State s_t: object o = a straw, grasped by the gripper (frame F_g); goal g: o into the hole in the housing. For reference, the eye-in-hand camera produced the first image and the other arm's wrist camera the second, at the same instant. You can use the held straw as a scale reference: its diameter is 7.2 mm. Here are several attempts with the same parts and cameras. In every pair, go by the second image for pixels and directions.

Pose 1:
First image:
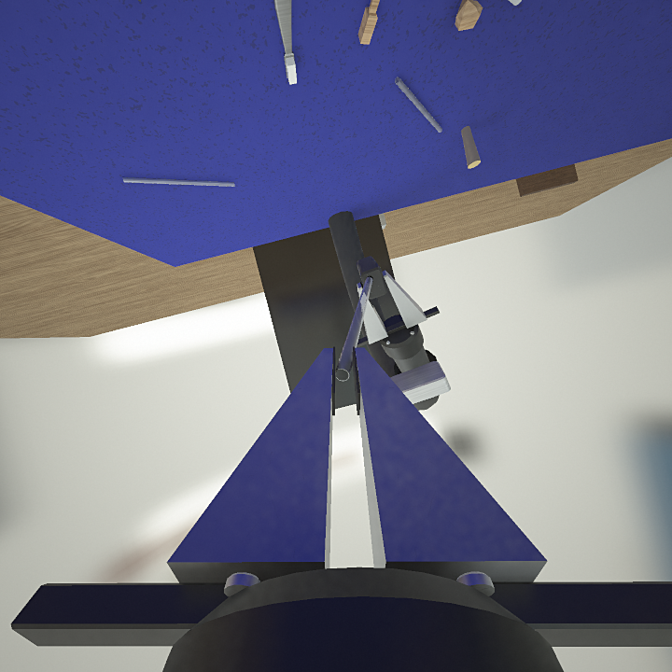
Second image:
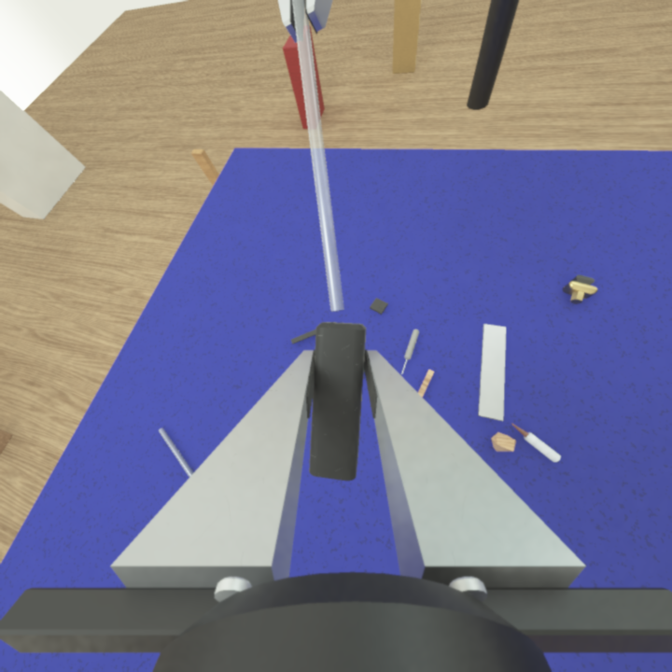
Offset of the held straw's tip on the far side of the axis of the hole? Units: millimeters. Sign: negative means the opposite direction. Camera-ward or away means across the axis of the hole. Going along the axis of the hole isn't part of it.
1.2
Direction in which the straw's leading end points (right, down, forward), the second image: [0.12, 0.99, 0.01]
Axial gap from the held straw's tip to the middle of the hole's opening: 6.2 mm

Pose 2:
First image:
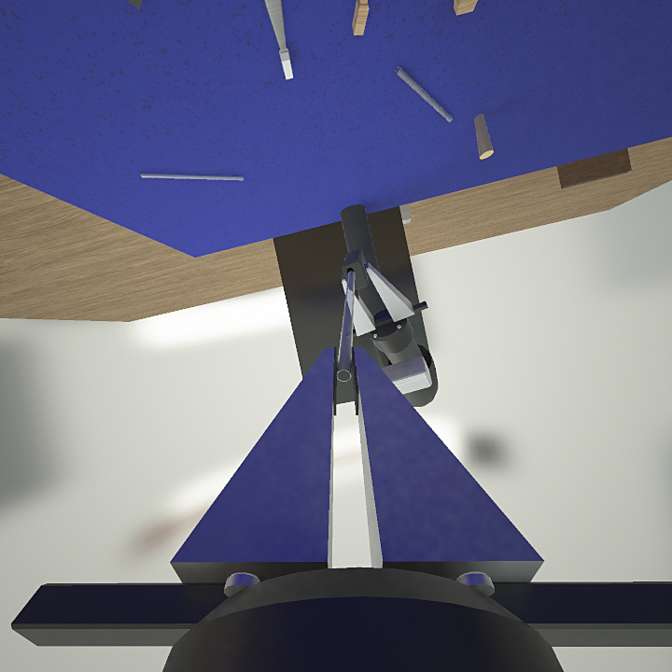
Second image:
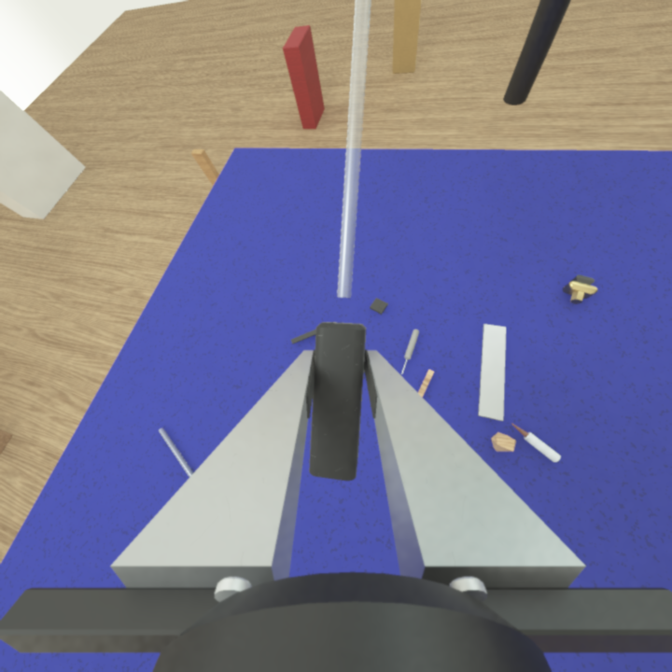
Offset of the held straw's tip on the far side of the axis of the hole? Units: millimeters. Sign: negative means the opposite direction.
-0.8
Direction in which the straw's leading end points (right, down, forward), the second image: [-0.06, 0.99, 0.13]
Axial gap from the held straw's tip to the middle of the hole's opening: 13.2 mm

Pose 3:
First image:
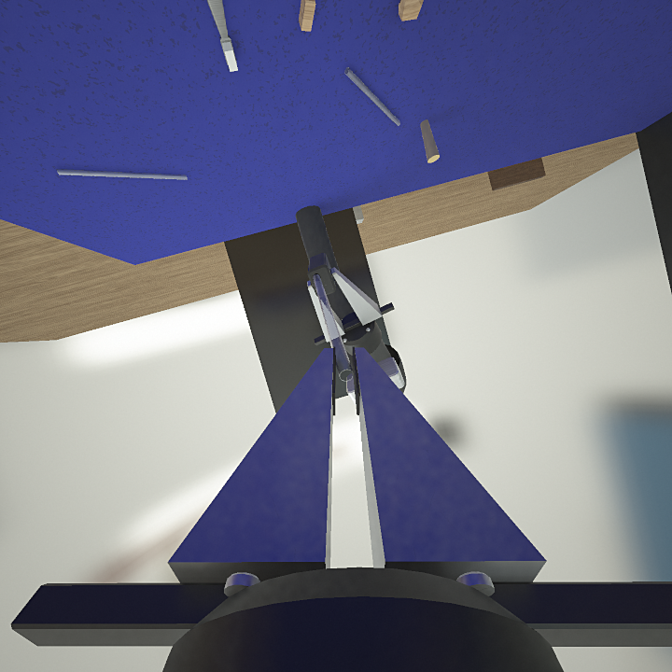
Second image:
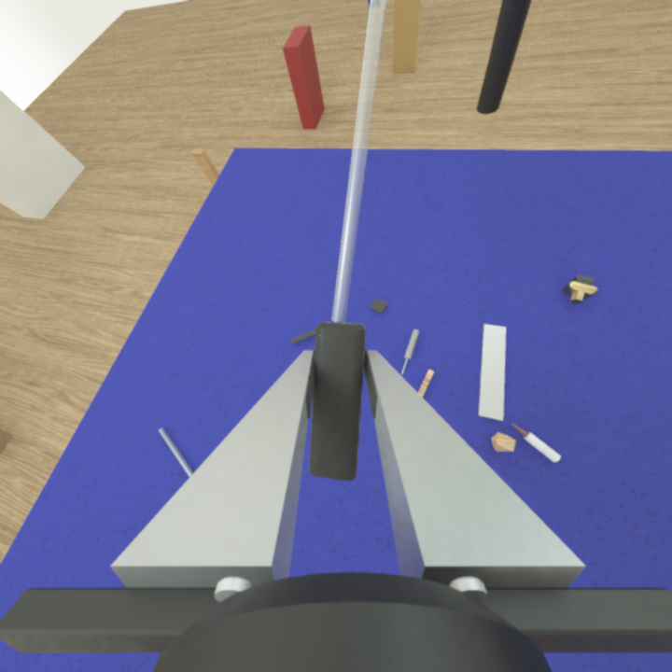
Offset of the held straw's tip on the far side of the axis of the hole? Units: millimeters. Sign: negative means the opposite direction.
0.0
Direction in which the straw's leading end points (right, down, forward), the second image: [-0.12, 0.98, 0.14]
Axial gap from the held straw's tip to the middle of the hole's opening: 0.5 mm

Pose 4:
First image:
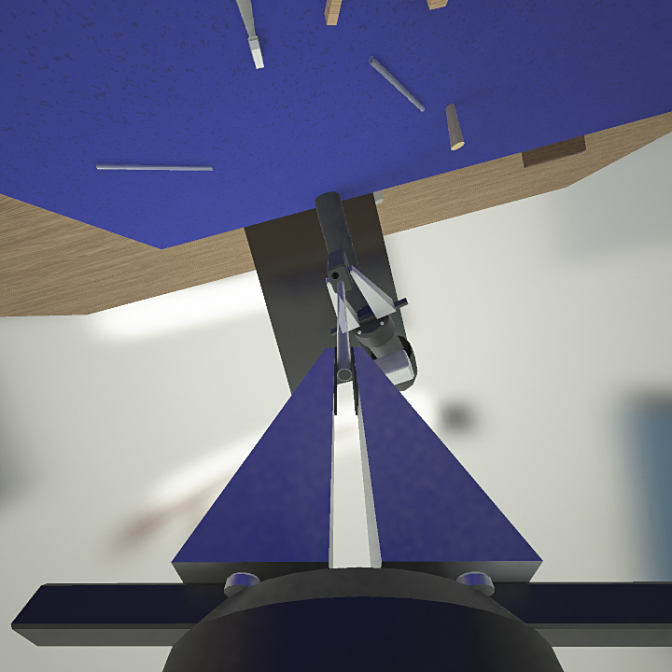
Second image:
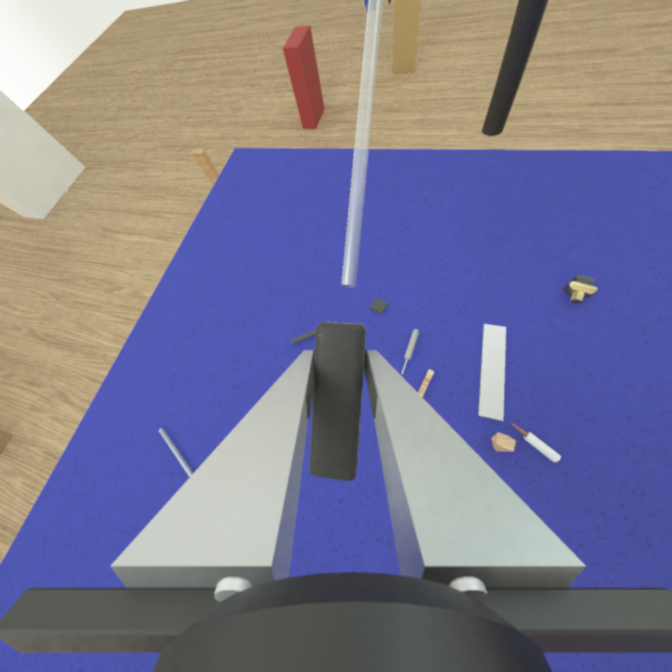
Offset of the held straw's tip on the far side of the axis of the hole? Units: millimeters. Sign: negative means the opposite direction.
-5.1
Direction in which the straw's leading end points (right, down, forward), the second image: [-0.10, 1.00, -0.01]
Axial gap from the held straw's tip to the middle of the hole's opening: 18.7 mm

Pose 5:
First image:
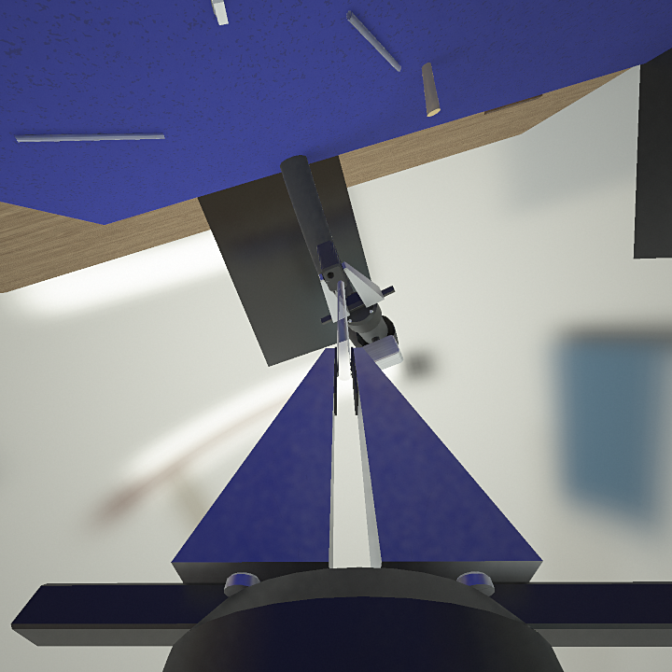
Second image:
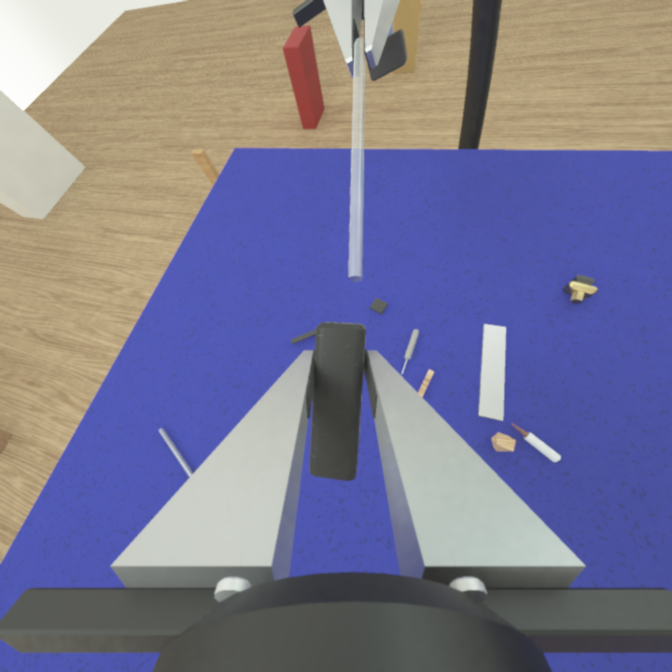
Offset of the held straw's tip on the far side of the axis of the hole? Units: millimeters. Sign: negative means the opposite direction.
-2.1
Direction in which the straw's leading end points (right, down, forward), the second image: [-0.03, 0.97, -0.22]
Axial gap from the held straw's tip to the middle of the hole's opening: 22.8 mm

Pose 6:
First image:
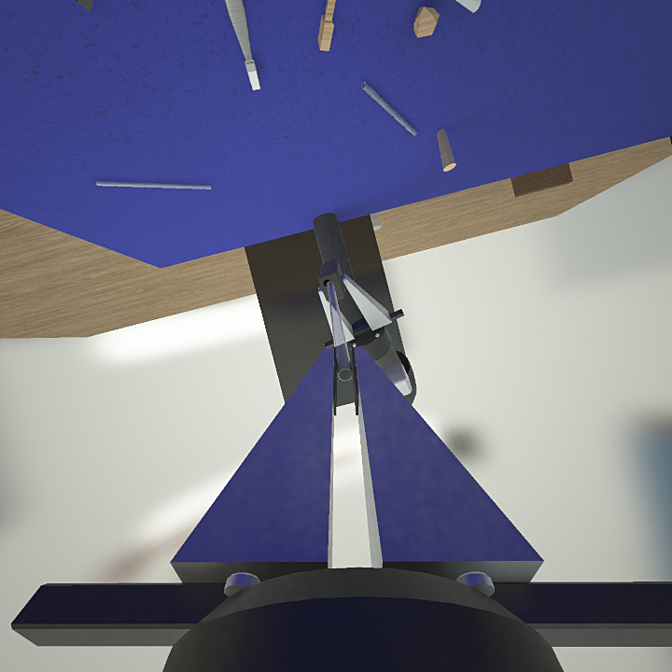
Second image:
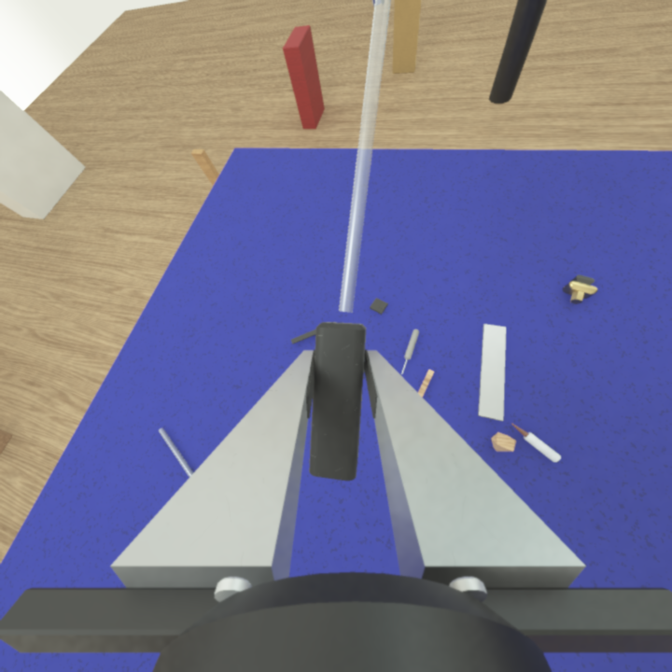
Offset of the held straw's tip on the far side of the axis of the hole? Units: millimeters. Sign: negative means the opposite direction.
-1.5
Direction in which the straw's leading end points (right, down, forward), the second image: [-0.12, 0.99, 0.10]
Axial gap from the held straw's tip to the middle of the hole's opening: 5.9 mm
